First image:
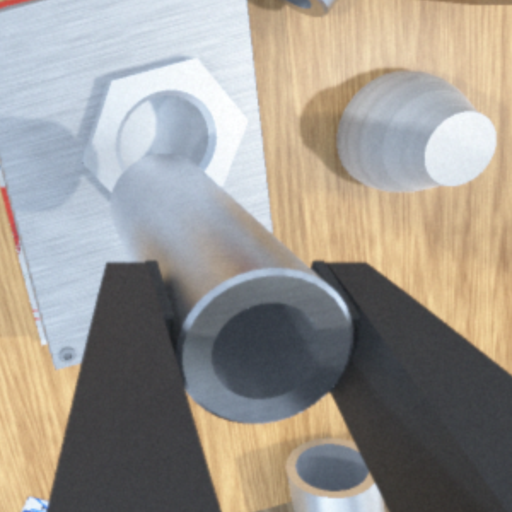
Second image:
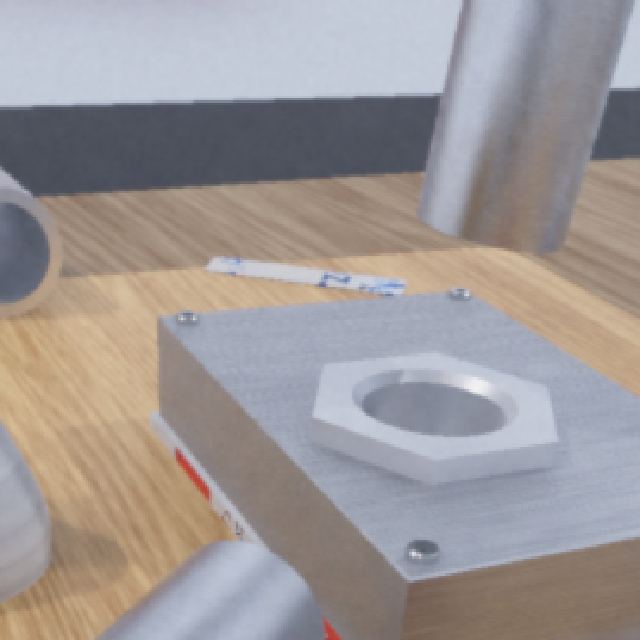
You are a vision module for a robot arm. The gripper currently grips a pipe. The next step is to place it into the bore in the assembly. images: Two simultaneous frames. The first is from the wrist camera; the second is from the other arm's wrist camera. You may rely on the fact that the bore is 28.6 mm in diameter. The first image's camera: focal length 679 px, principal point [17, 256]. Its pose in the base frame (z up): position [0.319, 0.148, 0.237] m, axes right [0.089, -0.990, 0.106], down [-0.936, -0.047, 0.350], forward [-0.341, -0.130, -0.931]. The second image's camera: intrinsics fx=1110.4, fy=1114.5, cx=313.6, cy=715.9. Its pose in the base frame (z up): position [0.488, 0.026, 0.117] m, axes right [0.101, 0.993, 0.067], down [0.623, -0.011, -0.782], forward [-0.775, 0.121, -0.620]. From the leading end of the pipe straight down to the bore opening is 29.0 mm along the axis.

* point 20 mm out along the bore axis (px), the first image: [188, 156]
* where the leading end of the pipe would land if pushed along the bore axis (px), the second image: [466, 378]
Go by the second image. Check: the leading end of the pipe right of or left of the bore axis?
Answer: right
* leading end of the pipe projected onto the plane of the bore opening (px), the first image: [133, 178]
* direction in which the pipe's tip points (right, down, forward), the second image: [-0.17, 0.79, 0.60]
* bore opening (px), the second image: [435, 400]
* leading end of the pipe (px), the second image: [490, 228]
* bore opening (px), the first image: [166, 143]
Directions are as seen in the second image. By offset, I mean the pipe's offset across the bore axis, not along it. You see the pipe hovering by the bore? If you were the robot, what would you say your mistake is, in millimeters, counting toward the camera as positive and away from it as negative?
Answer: -13.8 mm
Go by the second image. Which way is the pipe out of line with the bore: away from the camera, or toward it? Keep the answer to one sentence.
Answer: It is out of line away from the camera.
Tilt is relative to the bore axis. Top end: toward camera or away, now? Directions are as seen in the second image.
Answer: away
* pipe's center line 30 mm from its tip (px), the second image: [536, 45]
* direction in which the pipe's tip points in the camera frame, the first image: [0.00, -0.35, 0.94]
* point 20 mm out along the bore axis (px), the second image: [449, 296]
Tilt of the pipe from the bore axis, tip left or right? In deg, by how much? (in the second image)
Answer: left, 6°
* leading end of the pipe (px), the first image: [161, 203]
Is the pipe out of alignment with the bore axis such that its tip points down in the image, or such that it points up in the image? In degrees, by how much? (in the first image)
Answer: 0°
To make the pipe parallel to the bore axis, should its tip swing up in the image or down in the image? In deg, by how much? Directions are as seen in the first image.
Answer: 0°
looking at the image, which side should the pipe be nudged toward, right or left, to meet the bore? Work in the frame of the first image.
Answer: right
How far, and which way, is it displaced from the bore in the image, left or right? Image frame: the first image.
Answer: 9.9 mm left
